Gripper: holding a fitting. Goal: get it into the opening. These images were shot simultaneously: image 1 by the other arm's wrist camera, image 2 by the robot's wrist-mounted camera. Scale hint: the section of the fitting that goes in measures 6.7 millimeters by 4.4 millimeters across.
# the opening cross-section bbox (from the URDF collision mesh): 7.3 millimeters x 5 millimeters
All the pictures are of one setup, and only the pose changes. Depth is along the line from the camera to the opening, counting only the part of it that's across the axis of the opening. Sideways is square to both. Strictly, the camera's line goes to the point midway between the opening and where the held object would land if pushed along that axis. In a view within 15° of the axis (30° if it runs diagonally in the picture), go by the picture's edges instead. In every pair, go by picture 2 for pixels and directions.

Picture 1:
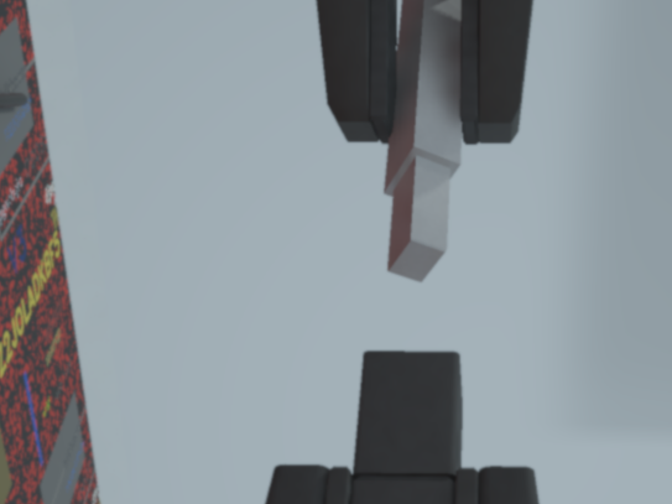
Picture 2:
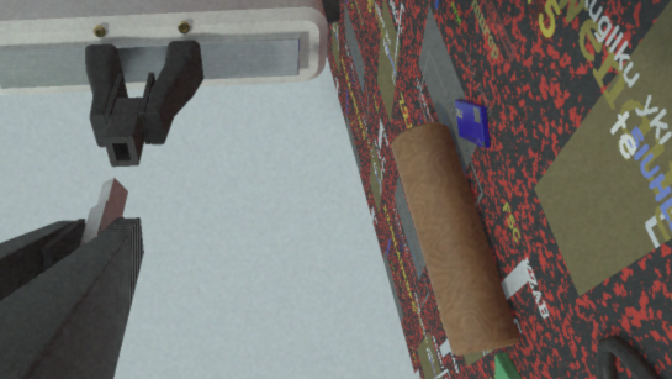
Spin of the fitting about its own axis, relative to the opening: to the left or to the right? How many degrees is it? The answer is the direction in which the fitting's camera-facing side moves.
left, 28.5 degrees
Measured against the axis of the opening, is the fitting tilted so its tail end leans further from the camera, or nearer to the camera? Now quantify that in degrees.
0.0 degrees

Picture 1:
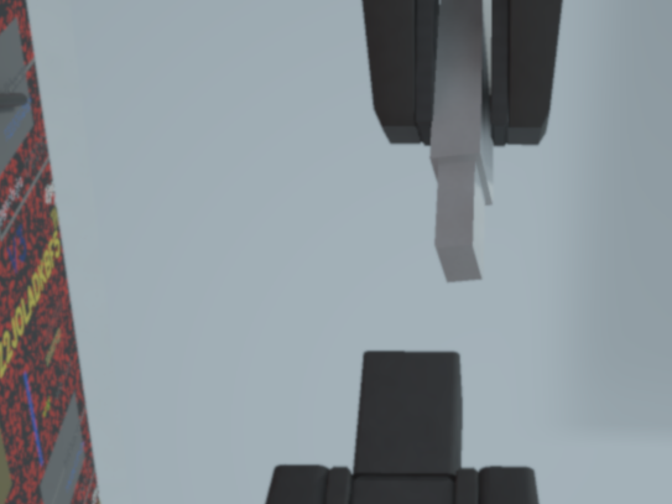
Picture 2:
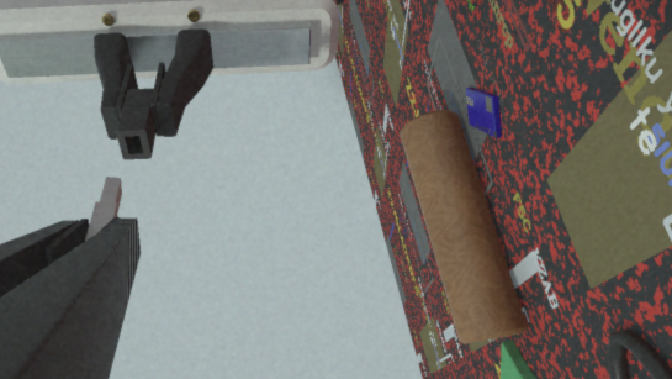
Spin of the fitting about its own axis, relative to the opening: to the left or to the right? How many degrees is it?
right, 9.3 degrees
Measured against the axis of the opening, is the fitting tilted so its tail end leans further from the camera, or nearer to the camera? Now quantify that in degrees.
0.0 degrees

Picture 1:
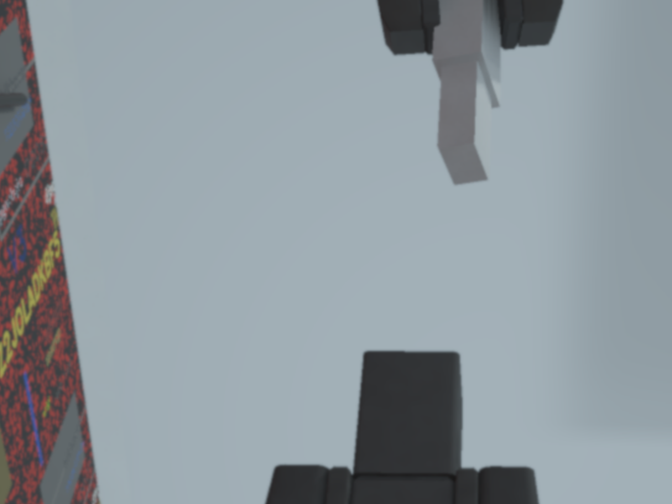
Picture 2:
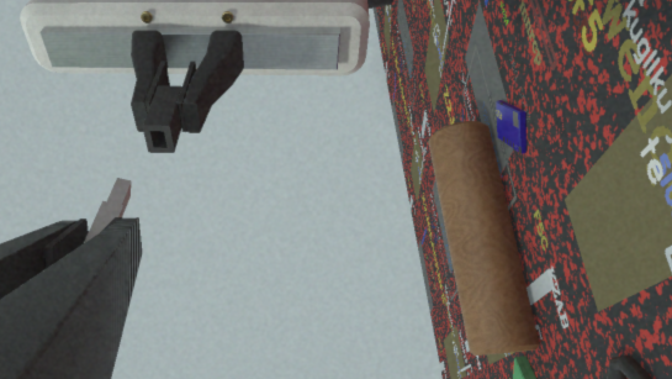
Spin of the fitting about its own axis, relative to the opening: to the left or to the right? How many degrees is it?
right, 14.2 degrees
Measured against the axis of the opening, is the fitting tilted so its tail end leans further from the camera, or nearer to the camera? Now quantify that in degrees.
nearer, 2.5 degrees

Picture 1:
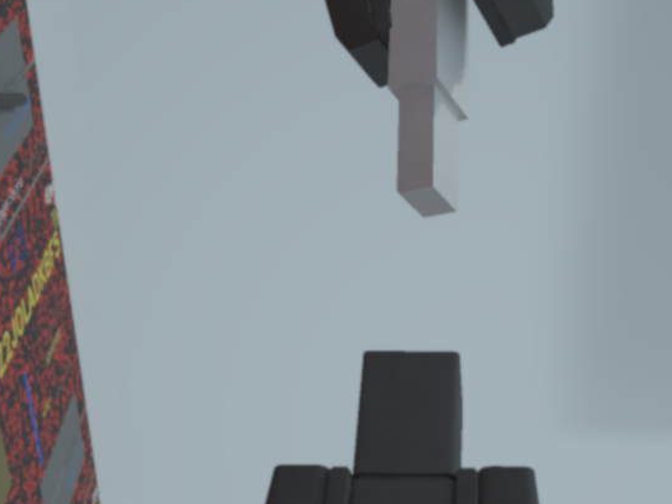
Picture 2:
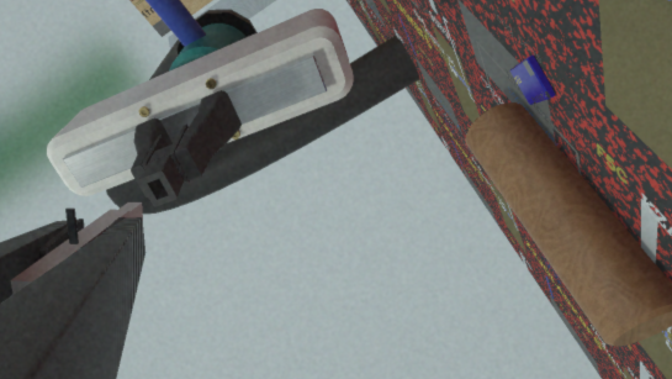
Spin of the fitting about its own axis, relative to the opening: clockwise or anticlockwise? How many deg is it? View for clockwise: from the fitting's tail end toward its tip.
clockwise, 21.6 degrees
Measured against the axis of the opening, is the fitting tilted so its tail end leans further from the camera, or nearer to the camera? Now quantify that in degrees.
nearer, 9.6 degrees

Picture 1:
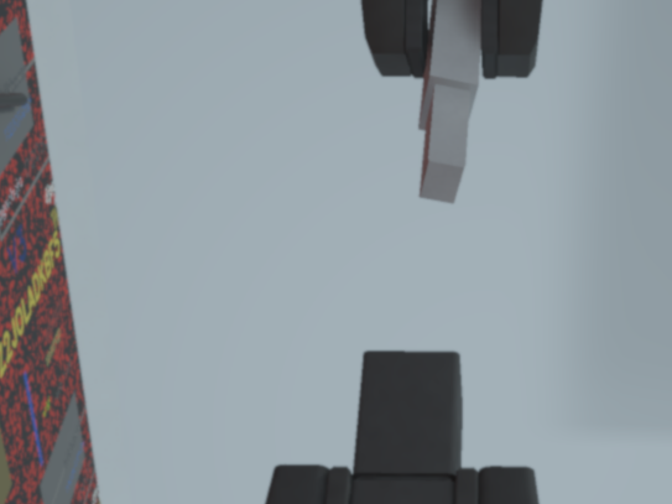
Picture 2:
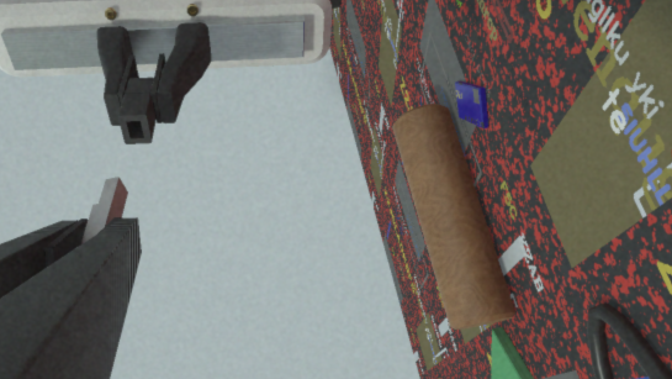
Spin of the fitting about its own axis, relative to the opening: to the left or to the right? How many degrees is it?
left, 13.1 degrees
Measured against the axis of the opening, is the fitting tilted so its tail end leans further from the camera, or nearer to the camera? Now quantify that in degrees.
further, 0.6 degrees

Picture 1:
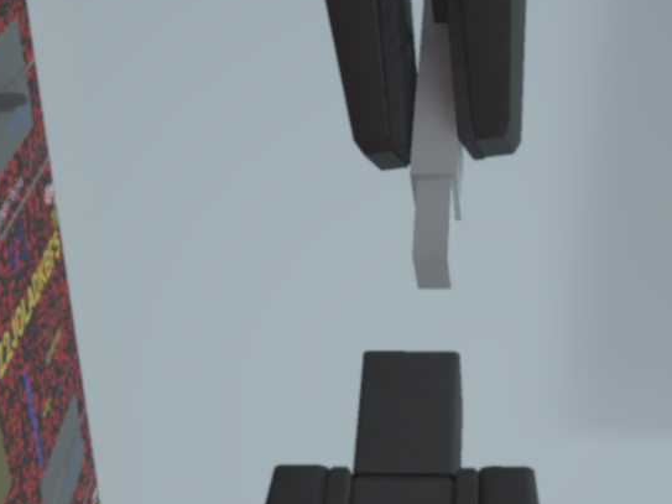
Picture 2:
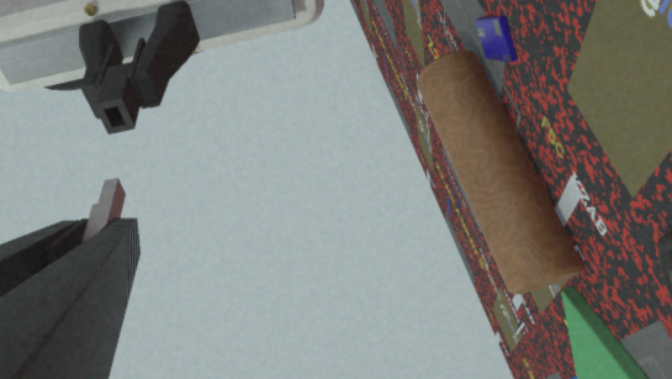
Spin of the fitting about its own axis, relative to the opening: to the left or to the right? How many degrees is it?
right, 2.2 degrees
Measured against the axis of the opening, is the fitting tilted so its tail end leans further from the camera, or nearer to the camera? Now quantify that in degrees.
0.0 degrees
